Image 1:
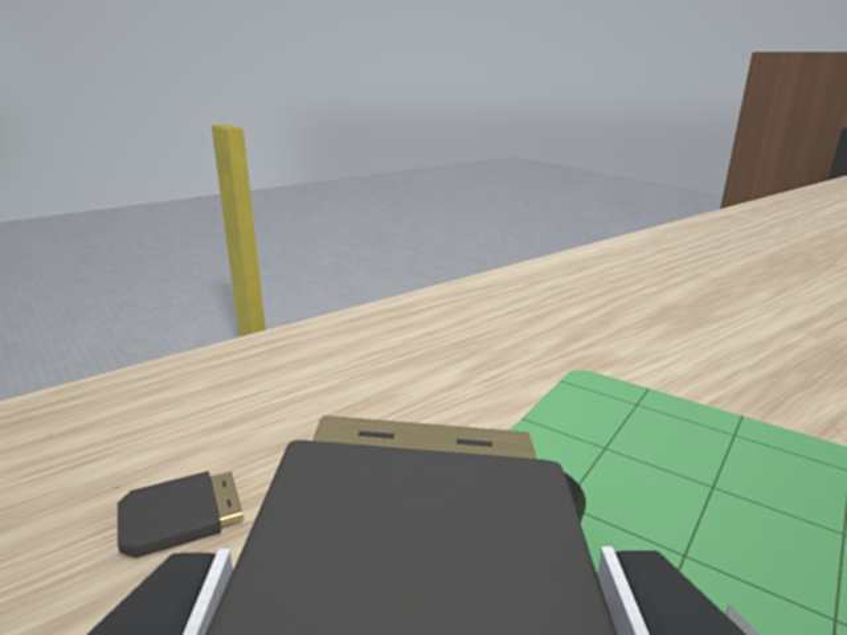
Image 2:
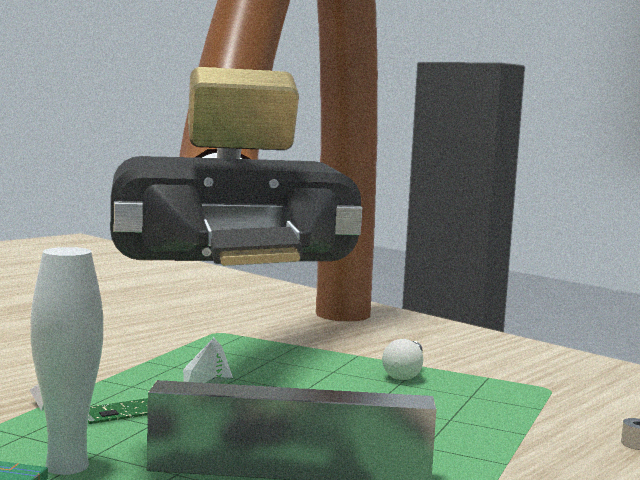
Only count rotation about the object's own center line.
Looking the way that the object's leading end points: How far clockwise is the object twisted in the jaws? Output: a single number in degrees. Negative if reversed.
4
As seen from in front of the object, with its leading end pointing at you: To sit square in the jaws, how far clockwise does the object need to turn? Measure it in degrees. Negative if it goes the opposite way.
4
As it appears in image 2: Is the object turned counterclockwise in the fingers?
yes
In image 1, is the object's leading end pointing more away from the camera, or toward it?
away
